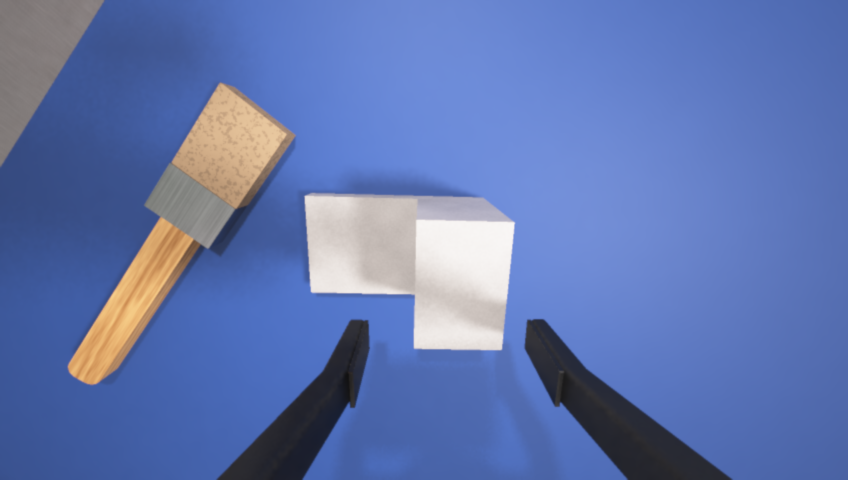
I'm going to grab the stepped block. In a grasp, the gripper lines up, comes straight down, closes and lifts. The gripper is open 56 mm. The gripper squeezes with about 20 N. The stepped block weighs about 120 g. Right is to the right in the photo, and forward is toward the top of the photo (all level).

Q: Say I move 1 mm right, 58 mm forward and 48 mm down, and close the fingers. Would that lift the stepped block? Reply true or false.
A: false
